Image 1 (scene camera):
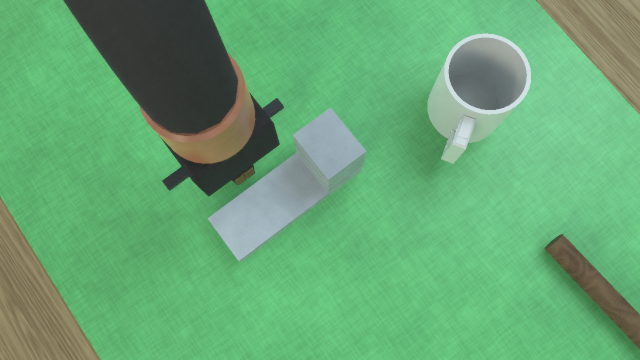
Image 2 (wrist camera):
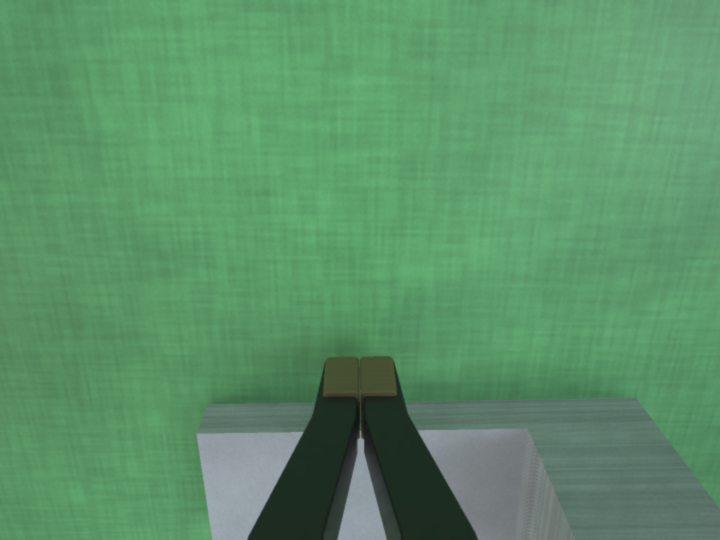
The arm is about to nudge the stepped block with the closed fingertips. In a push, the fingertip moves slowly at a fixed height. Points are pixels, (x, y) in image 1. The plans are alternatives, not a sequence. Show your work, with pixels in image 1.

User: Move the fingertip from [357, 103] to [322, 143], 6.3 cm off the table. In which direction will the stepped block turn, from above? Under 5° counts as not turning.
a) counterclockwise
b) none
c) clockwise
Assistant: Center of mass: [307, 173]
The line of the push goes through the center of mass.
That leaves almost no lever to turn it.
Answer: b

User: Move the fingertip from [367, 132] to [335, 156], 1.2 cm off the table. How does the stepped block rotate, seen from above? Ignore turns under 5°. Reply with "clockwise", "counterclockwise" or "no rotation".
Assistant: Center of mass: [307, 173]
The line of the push goes through the center of mass.
That leaves almost no lever to turn it.
Answer: no rotation

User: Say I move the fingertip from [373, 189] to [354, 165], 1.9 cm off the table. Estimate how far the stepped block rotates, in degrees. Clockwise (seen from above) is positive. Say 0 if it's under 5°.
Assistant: Center of mass: [307, 173]
Looking along the push, its line passes 3.9 cm right of the center of mass.
Pushing on the right turns it counterclockwise.
Answer: -9

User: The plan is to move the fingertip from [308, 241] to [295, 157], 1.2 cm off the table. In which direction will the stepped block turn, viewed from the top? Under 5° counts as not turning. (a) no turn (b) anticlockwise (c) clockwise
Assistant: Center of mass: [307, 173]
Looking along the push, its line passes 0.9 cm left of the center of mass.
Pushing on the left turns it clockwise.
Answer: c

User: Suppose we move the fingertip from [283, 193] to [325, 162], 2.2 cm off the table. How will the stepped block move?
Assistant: Center of mass: [307, 173]
Looking along the push, its line passes 0.1 cm right of the center of mass.
That leaves almost no lever to turn it.
Answer: It slides along with almost no turn.

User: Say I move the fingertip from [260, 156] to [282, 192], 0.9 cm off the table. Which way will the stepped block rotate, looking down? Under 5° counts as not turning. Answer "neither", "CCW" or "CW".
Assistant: Center of mass: [307, 173]
Looking along the push, its line passes 2.8 cm right of the center of mass.
Pushing on the right turns it counterclockwise.
Answer: CCW

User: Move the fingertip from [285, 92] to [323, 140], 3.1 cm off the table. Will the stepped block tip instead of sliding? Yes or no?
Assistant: Center of mass: [307, 173]
The push is 3.1 cm up, and the edge of the base is 2.7 cm past the center of mass.
Tipping takes table friction over about 0.9, and most tables have less.
Answer: No

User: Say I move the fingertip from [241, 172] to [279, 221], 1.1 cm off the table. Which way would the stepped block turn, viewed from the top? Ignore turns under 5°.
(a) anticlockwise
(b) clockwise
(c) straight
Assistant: Center of mass: [307, 173]
Looking along the push, its line passes 4.5 cm right of the center of mass.
Pushing on the right turns it counterclockwise.
Answer: a
